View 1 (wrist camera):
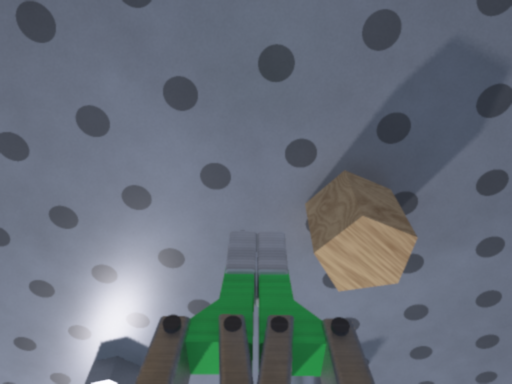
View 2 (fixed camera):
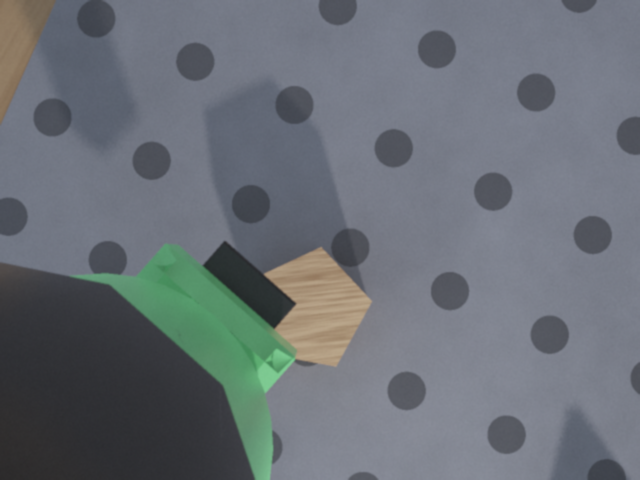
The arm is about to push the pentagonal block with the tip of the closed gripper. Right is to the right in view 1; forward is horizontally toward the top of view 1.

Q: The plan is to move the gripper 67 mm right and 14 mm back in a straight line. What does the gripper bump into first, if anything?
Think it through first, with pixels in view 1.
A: Path of the gripper's tip: (257, 249) to (439, 279)
Height above the table: 52 mm to 52 mm
Nothing is in the way.
Answer: Nothing
